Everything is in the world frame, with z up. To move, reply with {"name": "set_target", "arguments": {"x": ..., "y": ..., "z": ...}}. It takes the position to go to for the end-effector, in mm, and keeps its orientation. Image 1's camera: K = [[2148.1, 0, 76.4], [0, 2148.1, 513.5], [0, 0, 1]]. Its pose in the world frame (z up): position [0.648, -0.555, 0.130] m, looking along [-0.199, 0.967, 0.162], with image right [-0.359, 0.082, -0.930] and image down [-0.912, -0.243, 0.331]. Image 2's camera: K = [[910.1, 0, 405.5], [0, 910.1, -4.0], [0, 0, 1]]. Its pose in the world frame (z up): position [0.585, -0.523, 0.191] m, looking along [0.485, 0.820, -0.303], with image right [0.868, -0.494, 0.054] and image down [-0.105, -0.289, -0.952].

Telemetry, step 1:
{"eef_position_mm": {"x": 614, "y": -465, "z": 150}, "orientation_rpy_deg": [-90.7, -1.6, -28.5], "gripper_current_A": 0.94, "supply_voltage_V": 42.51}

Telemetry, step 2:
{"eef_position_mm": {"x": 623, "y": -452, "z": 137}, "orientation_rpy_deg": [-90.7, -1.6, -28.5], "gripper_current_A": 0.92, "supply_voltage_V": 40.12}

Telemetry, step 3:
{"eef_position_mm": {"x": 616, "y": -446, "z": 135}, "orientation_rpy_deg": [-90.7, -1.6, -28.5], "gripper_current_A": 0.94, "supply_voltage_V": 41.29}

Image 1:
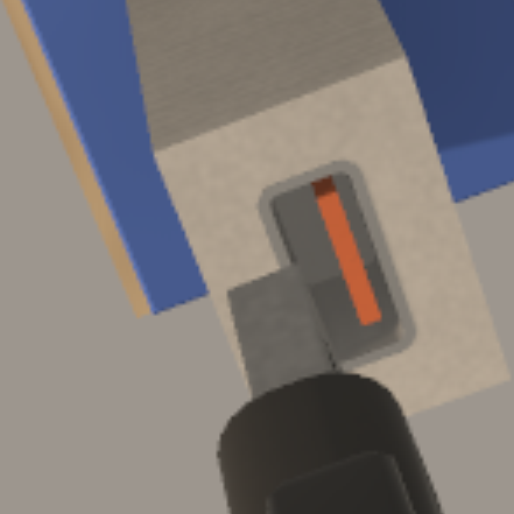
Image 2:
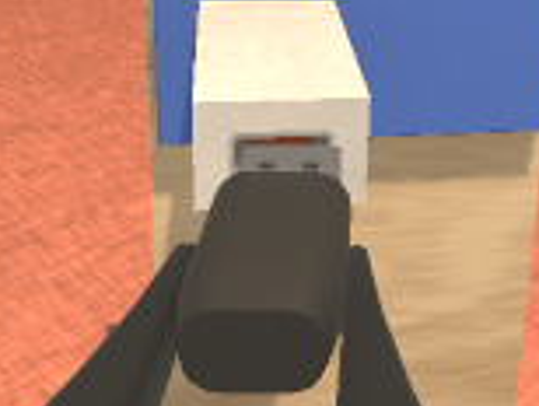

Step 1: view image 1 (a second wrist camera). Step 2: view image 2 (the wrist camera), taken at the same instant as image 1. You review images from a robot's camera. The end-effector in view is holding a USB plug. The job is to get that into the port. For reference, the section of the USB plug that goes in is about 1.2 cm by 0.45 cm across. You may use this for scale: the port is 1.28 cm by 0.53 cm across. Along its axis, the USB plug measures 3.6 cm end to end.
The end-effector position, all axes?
{"x": 616, "y": -446, "z": 135}
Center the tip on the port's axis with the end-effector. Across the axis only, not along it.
{"name": "set_target", "arguments": {"x": 615, "y": -446, "z": 131}}
